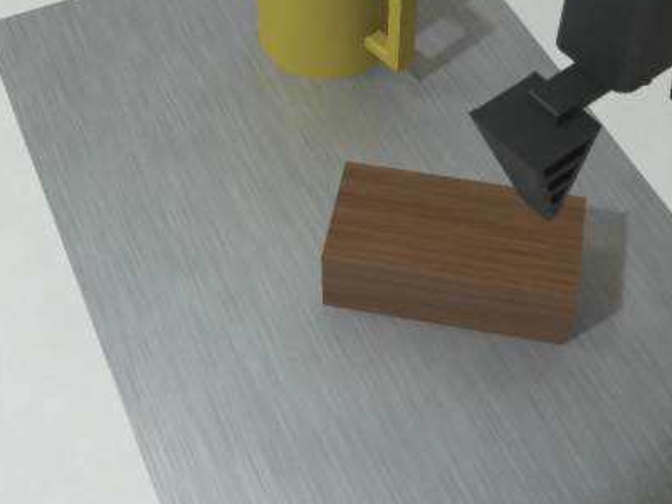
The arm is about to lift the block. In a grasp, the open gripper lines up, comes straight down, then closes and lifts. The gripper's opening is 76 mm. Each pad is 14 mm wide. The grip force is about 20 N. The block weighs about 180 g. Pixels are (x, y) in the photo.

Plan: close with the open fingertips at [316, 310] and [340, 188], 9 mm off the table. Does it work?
Yes.
